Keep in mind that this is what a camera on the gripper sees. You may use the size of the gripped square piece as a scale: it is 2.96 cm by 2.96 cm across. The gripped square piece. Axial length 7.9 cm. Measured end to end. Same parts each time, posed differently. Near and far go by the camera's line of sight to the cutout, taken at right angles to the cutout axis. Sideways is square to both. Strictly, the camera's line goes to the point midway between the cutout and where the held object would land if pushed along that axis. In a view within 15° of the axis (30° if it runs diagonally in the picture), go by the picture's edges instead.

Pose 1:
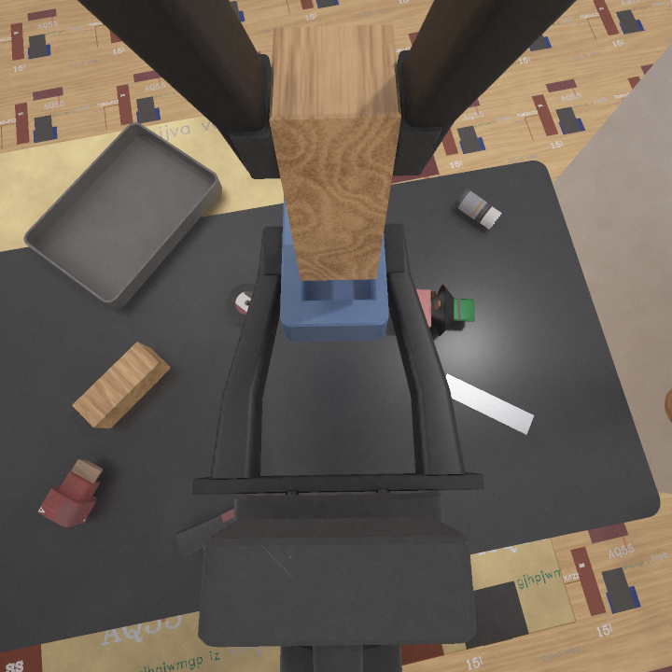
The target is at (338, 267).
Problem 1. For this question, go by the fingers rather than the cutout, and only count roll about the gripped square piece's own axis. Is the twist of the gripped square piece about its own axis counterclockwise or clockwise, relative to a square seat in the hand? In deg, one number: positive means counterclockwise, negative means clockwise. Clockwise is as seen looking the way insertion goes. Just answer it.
0
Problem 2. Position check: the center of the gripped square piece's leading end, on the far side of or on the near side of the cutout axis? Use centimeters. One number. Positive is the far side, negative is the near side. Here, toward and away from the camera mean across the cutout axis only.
0.00
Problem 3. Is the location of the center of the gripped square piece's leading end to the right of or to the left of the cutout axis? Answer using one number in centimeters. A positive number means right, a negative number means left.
0.00
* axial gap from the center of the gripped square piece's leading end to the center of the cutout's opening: 1.62 cm

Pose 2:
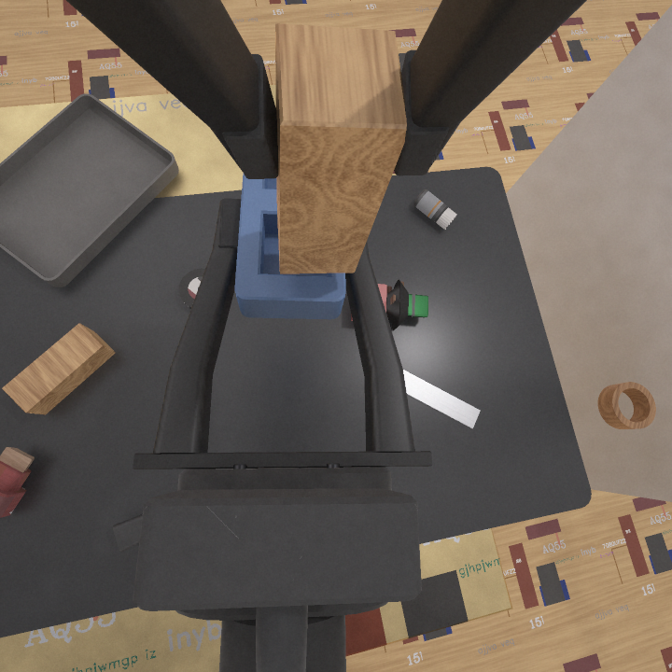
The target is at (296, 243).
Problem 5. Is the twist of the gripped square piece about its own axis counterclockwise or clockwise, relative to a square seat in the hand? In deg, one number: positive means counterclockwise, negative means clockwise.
3
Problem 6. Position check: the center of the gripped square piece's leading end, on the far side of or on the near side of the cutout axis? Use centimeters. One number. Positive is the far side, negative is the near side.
-0.56
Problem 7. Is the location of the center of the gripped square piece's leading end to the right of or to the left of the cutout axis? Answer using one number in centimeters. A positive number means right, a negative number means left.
0.76
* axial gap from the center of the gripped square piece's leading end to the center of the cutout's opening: 1.16 cm

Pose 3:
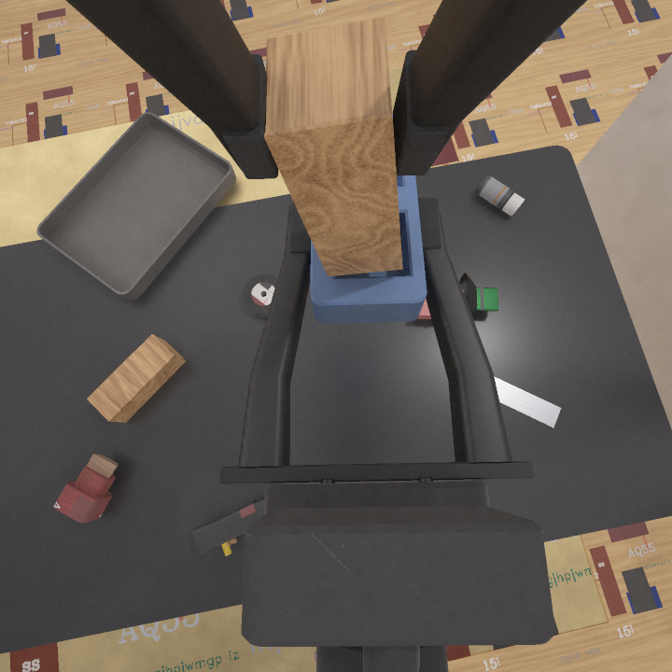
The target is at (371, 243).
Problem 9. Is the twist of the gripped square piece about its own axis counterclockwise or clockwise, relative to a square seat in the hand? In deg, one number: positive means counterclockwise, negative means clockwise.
0
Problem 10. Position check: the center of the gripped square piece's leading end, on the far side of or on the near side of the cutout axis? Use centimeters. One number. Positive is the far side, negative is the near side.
-0.10
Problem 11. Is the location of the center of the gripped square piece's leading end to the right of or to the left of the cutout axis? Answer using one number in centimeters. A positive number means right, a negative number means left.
-0.32
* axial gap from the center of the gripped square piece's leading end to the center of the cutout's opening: 0.33 cm

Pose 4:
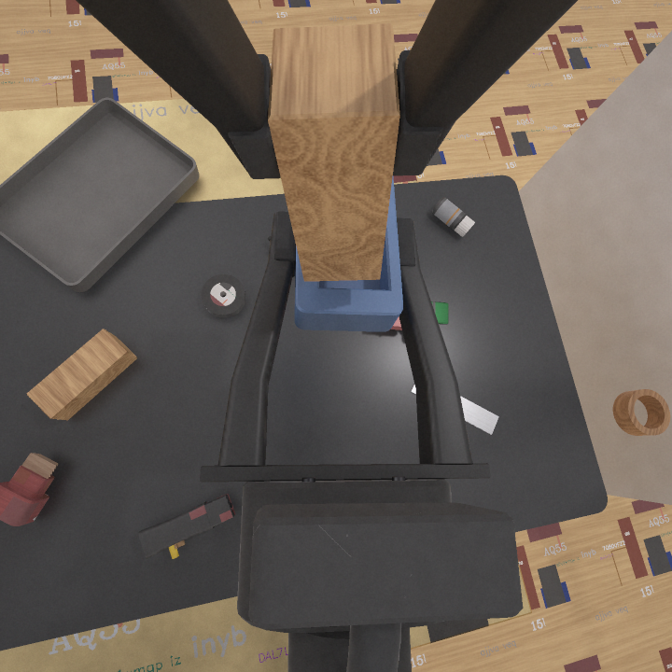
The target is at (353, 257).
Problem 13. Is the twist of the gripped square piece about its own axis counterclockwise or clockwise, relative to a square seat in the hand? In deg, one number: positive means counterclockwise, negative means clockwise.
0
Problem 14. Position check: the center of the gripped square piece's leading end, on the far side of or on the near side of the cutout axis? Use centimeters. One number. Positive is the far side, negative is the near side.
-0.65
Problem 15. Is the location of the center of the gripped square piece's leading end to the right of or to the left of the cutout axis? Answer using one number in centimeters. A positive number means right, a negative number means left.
-0.58
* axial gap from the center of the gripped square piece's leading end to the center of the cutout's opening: 1.40 cm

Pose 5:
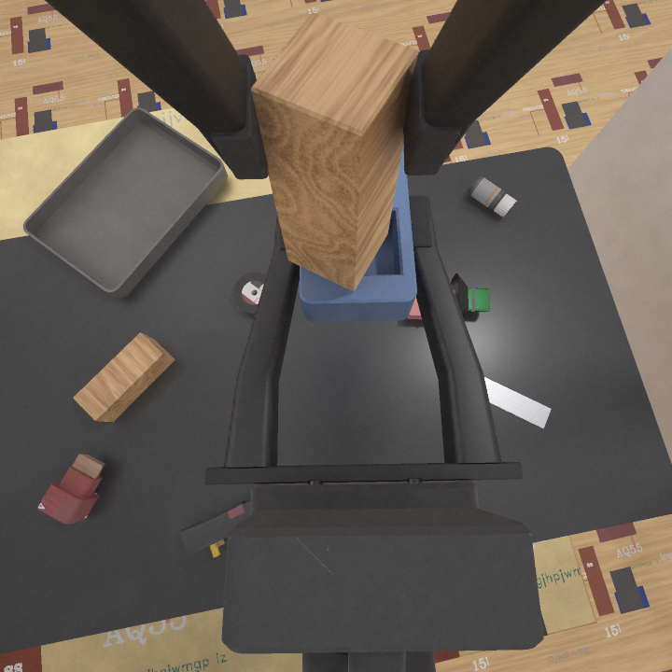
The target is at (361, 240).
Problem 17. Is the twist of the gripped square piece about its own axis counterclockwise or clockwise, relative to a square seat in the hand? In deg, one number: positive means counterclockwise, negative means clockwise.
-29
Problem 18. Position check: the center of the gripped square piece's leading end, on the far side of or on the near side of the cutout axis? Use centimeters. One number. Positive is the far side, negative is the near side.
-0.37
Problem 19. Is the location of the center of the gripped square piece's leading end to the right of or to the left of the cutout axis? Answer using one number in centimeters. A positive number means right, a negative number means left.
-0.92
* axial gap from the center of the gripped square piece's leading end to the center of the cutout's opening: 0.01 cm

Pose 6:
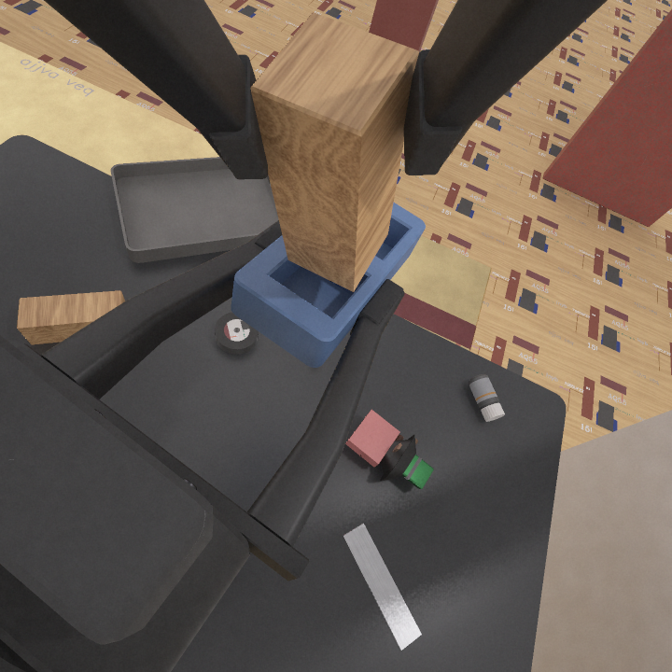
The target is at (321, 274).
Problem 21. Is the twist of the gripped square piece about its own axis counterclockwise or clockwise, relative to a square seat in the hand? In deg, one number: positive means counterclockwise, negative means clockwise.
-30
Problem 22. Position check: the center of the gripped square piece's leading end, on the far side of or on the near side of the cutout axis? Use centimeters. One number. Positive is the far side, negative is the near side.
0.81
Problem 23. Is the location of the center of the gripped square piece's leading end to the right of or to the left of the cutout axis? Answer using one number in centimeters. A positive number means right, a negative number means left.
0.29
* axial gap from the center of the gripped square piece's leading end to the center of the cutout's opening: 0.94 cm

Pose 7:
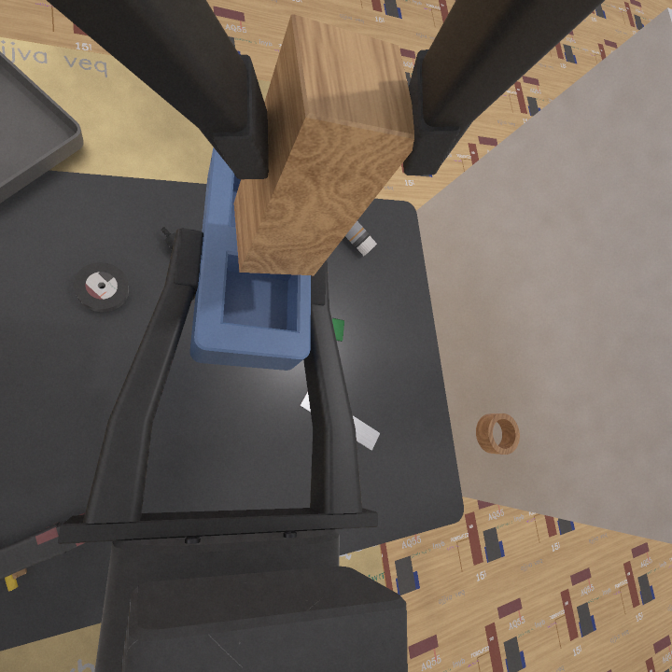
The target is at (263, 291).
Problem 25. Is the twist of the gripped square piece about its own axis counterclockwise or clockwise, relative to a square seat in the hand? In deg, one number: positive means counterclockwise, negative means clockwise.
7
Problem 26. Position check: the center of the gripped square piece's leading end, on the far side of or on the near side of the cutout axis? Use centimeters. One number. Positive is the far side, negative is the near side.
1.50
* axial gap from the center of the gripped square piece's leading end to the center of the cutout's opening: 1.41 cm
